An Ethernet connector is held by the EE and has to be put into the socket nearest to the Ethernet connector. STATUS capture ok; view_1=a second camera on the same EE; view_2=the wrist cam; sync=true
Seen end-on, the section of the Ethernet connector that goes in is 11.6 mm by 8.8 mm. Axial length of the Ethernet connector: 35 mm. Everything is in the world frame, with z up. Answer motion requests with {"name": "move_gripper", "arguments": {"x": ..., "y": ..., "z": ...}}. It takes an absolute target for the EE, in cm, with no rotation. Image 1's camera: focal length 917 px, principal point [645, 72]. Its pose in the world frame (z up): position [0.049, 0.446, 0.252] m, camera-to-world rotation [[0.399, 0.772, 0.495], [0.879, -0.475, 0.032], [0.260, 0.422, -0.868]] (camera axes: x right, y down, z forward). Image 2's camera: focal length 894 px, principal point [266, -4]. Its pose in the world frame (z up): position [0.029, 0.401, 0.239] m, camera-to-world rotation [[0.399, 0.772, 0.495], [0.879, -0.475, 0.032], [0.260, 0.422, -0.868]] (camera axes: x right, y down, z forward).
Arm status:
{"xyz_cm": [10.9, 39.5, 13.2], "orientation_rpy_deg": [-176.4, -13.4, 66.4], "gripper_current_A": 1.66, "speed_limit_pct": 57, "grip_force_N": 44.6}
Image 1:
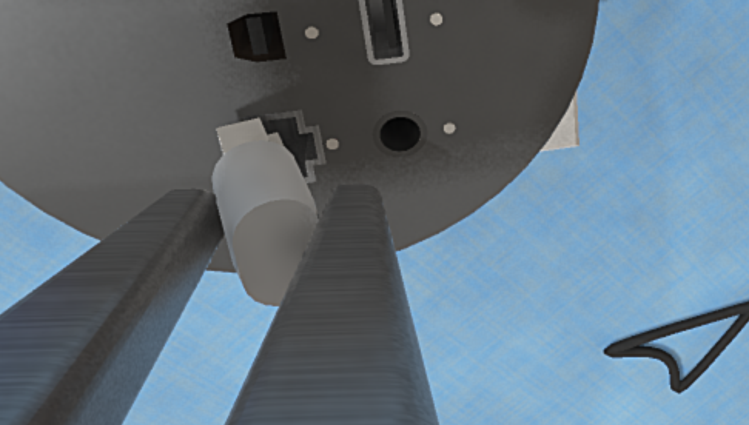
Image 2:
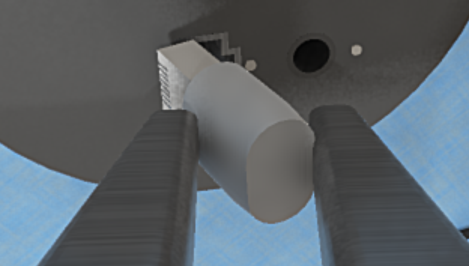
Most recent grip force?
44.6 N
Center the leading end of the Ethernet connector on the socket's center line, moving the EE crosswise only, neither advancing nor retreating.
{"name": "move_gripper", "arguments": {"x": 11.3, "y": 39.9, "z": 13.2}}
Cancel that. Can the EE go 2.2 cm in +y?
{"name": "move_gripper", "arguments": {"x": 10.9, "y": 41.7, "z": 13.2}}
